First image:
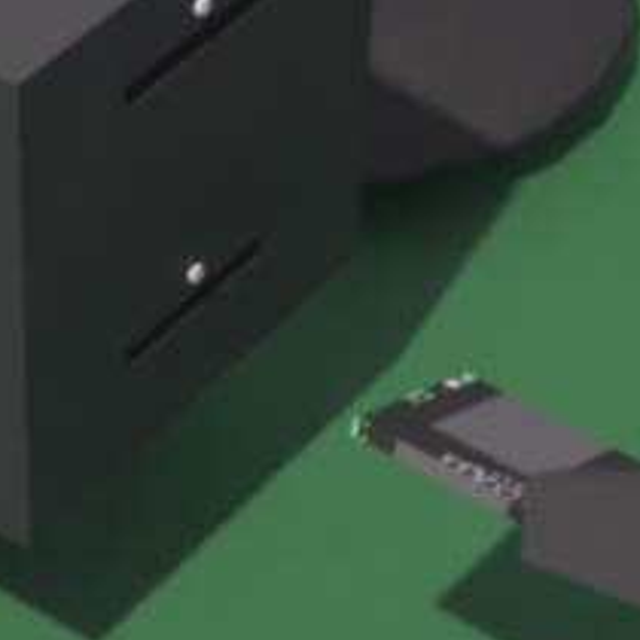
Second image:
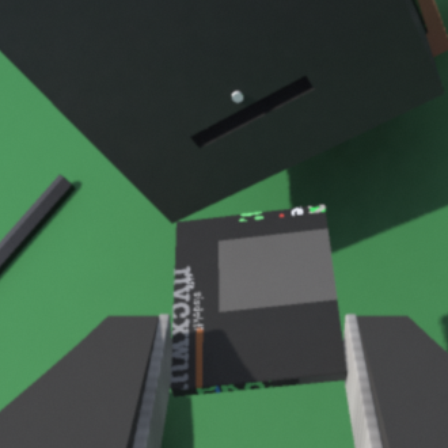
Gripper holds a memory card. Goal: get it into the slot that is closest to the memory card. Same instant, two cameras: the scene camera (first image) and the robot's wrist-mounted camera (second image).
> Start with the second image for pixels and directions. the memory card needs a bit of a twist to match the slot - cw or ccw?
ccw

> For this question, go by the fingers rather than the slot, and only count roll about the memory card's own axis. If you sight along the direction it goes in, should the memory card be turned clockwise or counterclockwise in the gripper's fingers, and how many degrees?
Clockwise, 7 degrees

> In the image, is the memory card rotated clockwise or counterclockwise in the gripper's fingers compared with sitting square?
counterclockwise

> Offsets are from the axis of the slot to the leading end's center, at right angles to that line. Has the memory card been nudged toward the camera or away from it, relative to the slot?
Toward it

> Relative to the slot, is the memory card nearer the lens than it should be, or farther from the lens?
Nearer

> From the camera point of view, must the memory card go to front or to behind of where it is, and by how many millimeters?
To behind, 1.7 mm

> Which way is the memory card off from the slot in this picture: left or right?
left

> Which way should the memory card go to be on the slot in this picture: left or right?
right
